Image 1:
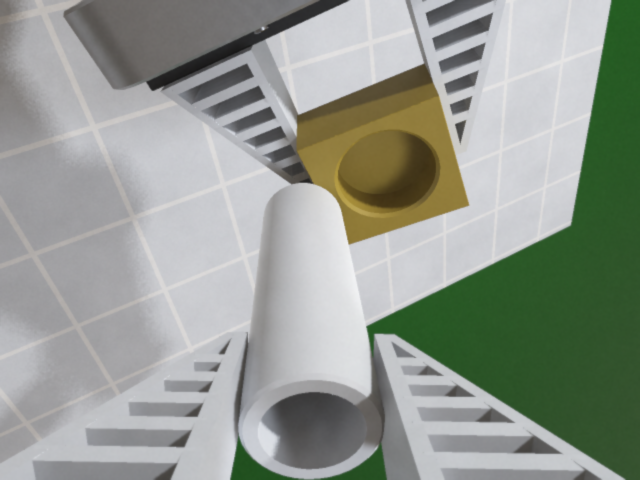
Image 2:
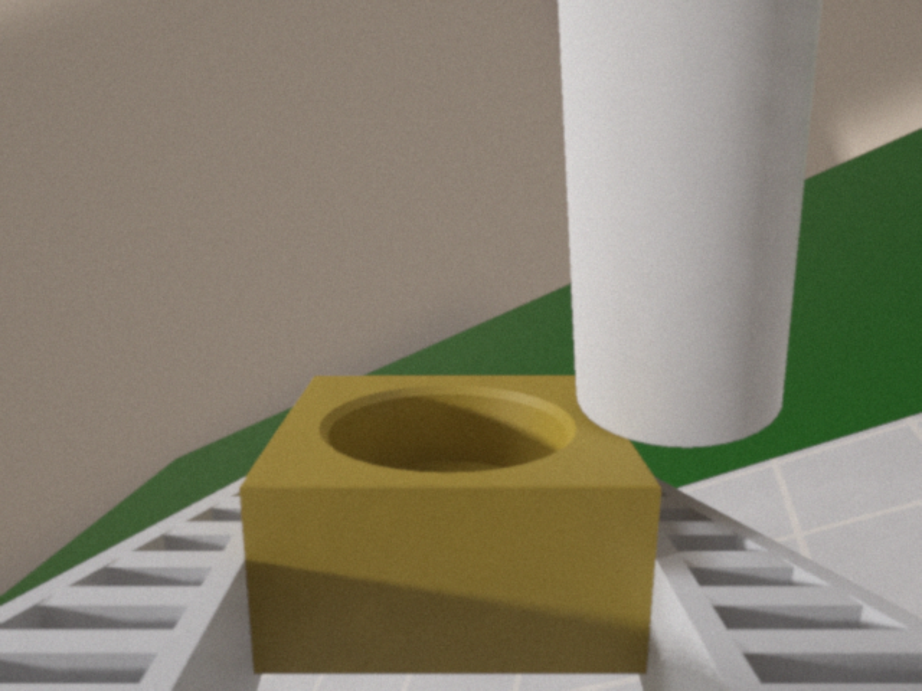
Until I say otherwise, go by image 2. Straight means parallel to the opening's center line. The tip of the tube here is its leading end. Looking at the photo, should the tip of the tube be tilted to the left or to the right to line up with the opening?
To the left.
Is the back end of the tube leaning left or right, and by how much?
Left, 5°
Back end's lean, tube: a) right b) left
b
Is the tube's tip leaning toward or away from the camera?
It's leaning away from the camera.
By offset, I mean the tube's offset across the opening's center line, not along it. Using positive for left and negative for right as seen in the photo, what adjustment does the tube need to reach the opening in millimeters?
+31.4 mm
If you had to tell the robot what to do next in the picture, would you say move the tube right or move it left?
I'd say move it left.
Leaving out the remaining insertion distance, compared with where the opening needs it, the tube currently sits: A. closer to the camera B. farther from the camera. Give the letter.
B
